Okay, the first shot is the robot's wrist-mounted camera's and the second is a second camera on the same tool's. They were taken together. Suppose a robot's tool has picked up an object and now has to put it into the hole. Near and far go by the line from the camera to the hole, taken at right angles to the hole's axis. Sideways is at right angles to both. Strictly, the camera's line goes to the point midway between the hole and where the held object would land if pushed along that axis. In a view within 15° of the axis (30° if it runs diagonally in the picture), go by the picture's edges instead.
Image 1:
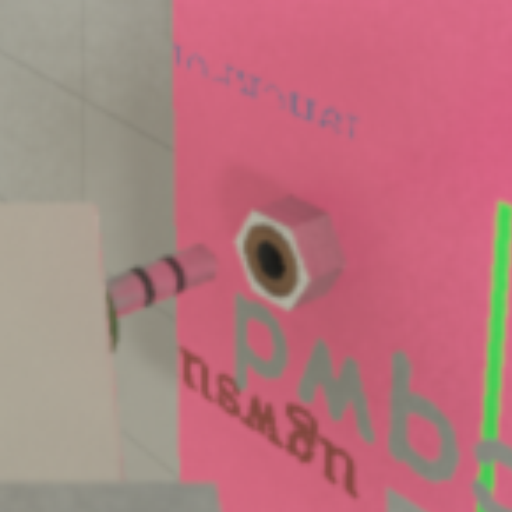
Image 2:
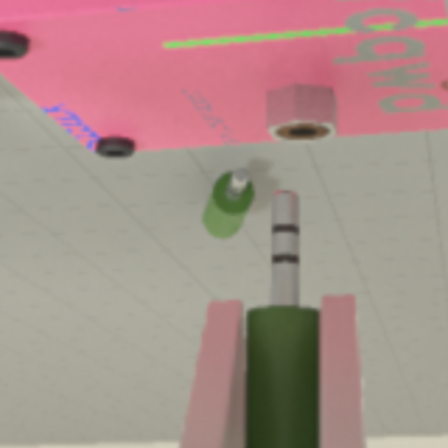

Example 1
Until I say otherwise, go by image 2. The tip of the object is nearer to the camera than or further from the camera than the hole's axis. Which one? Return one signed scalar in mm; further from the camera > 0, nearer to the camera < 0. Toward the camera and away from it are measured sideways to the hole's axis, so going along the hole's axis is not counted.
0.7
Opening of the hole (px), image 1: (270,260)
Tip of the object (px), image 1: (208,260)
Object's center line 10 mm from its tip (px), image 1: (121,294)
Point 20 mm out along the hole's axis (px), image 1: (100,332)
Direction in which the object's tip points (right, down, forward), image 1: [0.82, -0.22, 0.52]
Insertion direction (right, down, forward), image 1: [0.83, -0.24, 0.51]
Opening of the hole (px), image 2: (302,131)
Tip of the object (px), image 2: (285,192)
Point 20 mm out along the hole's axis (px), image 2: (307,298)
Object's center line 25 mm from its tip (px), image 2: (284,415)
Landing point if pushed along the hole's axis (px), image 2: (284,133)
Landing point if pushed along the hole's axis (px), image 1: (268,235)
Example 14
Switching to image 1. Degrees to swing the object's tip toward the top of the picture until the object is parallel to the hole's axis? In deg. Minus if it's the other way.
1
